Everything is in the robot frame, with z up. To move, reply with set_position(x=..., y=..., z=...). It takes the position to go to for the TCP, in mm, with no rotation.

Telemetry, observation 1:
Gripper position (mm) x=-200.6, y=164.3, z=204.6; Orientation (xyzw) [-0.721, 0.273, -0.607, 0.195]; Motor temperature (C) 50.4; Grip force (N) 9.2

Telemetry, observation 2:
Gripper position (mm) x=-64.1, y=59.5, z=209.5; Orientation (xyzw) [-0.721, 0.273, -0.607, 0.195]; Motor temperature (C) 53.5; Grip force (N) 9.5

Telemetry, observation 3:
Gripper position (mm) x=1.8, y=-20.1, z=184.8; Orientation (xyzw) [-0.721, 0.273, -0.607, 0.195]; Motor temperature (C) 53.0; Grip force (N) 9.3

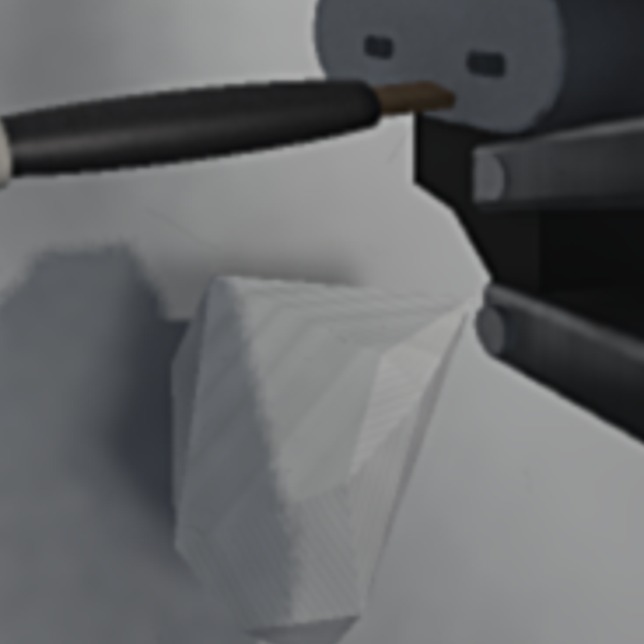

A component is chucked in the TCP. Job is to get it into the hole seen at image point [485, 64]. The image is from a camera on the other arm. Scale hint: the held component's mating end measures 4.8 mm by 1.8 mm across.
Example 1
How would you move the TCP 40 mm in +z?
set_position(x=1.8, y=-20.1, z=224.8)

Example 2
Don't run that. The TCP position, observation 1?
x=-200.6, y=164.3, z=204.6

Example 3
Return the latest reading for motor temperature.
53.0 C

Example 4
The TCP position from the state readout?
x=1.8, y=-20.1, z=184.8
